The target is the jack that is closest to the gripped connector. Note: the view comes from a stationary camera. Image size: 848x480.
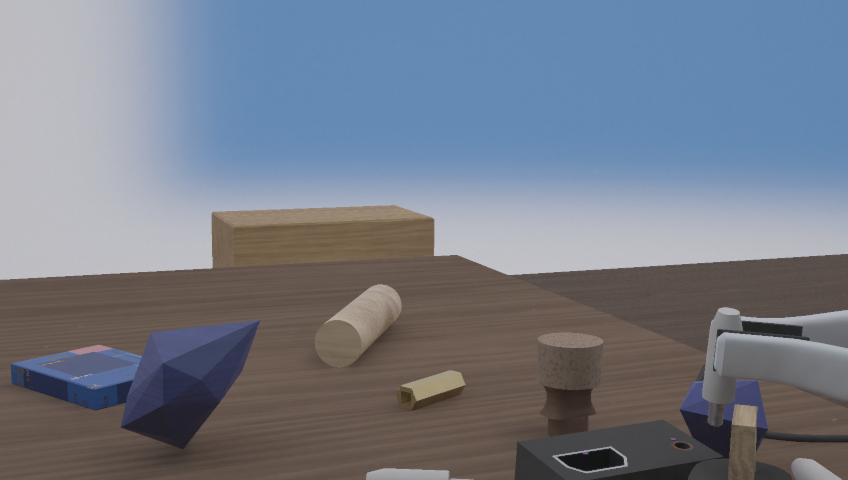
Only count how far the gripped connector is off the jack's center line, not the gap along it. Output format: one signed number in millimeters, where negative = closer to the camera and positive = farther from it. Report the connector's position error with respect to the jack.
-8.7

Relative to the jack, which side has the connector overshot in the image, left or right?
Right

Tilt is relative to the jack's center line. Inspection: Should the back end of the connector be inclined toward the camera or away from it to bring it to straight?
The back end should be inclined 4° away from the camera.
